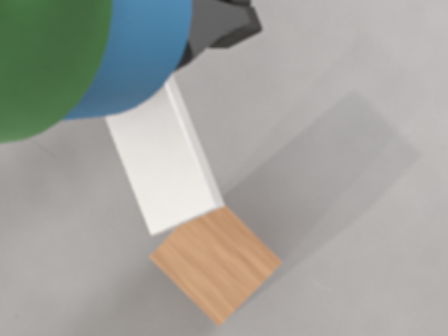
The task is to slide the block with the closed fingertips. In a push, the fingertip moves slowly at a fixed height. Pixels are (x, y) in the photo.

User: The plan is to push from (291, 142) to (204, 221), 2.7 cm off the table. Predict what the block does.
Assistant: It slides, and turns counterclockwise by about 55° (seen from above).
